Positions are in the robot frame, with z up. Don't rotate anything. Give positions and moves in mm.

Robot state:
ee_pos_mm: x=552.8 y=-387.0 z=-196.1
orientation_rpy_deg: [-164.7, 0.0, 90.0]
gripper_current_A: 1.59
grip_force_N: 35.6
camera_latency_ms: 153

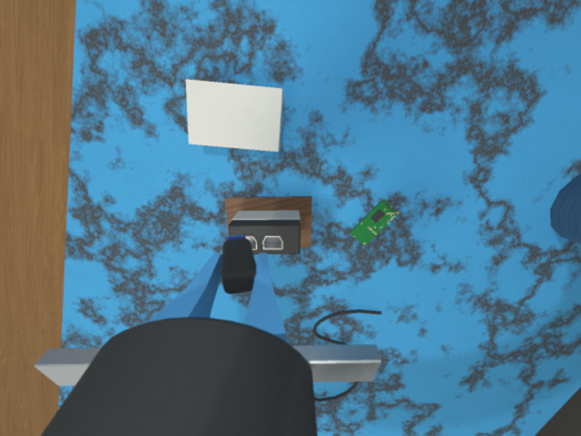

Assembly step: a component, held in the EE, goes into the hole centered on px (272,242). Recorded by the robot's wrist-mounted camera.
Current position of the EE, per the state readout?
x=552.8 y=-387.0 z=-196.1

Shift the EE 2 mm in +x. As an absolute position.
x=554.8 y=-387.0 z=-196.1

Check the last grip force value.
35.6 N
